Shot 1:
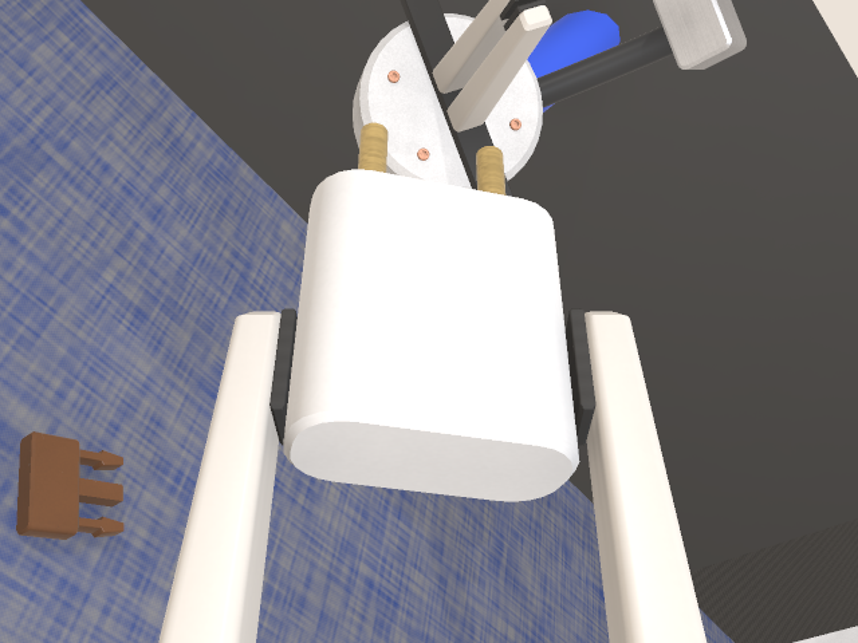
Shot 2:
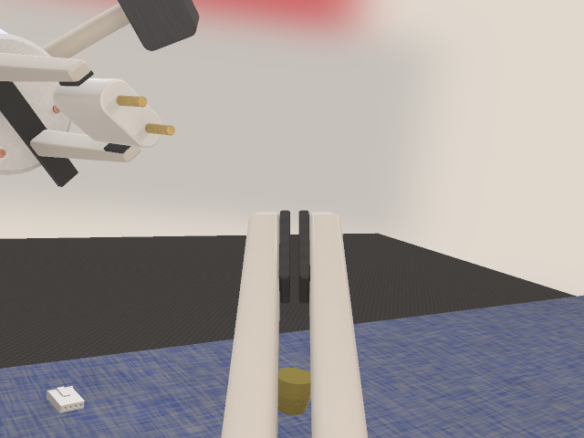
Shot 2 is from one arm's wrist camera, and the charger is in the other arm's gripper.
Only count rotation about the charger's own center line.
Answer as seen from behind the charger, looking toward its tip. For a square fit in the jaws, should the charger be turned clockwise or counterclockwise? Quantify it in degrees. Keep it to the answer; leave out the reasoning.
counterclockwise, 14.6 deg
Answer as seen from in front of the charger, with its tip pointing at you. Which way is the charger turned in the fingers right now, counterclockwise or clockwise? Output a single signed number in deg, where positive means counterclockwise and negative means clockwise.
14.6
